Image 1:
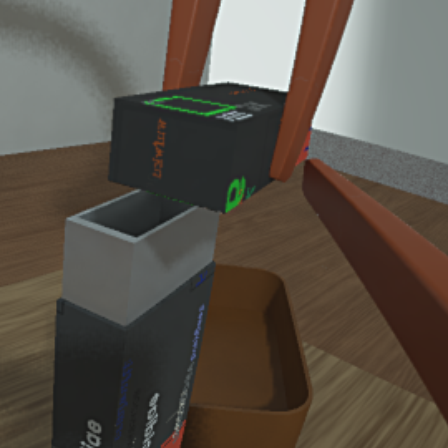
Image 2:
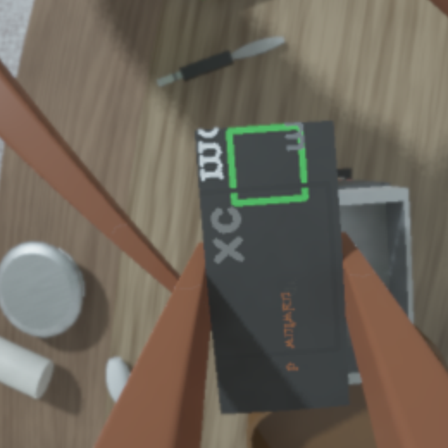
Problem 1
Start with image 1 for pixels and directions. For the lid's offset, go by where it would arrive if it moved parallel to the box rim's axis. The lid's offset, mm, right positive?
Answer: 16 mm

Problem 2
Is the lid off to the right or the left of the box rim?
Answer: It's off to the right.

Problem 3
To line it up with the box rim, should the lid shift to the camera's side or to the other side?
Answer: the other side

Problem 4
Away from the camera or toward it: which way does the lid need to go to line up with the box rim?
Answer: away
